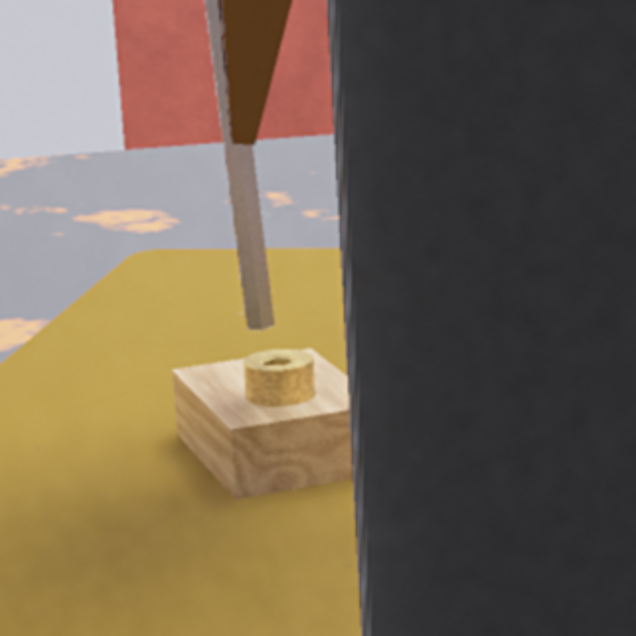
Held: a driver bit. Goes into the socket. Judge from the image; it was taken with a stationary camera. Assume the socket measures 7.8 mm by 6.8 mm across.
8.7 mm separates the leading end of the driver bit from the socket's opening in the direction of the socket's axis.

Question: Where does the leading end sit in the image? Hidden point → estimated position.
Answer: (260, 326)
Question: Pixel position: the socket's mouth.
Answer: (278, 359)
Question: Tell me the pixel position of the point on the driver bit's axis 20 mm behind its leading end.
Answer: (250, 245)
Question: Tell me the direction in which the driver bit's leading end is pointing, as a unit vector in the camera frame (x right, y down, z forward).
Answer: [0.11, 0.95, 0.30]
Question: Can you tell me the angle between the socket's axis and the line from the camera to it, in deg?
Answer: 73
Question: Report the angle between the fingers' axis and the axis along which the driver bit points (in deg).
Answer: 10
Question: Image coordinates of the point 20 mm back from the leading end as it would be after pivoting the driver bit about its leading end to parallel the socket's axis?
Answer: (255, 244)
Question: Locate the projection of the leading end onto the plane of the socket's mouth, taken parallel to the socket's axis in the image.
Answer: (263, 362)
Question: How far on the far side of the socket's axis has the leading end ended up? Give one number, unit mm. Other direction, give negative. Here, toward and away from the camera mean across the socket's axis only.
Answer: -1
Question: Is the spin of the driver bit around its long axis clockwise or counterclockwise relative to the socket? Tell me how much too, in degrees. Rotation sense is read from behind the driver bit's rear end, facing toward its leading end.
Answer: Hard to tell from this view: probably between 35 degrees clockwise and 5 degrees clockwise. A closer look or another angle would help.
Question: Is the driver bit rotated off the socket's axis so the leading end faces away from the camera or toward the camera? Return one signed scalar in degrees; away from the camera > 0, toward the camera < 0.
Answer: +2
